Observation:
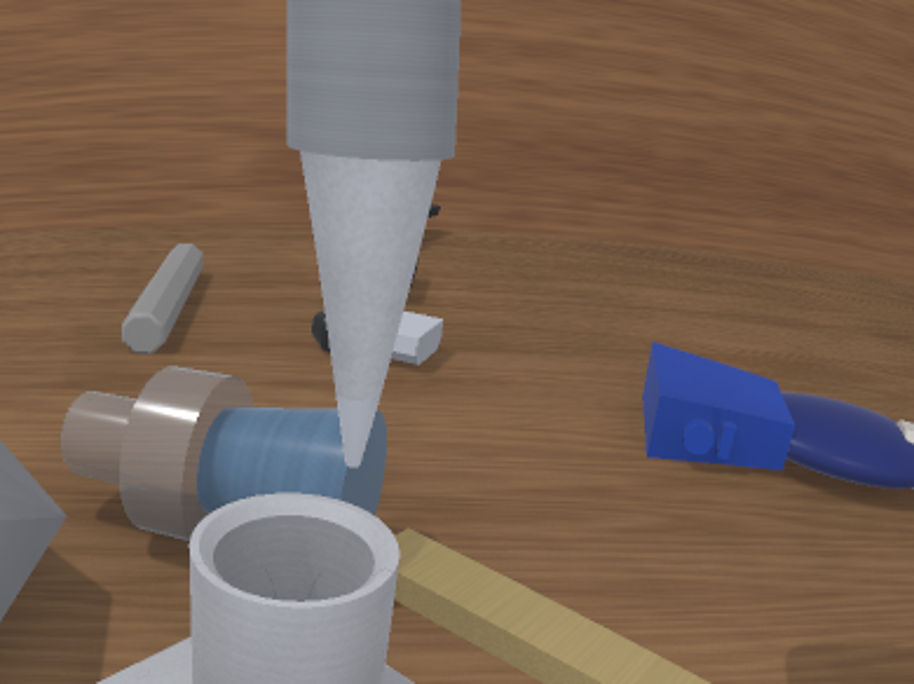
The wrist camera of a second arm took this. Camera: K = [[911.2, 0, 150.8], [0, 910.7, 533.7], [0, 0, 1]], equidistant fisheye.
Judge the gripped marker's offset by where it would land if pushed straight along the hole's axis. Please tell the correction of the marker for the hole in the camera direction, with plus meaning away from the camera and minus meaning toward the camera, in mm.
+4.7 mm
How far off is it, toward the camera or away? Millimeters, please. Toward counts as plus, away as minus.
+4.7 mm
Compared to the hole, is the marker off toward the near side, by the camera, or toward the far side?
Toward the near side, 4.7 mm.
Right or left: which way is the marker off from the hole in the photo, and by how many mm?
Right, 7.2 mm
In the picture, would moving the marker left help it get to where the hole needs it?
Yes
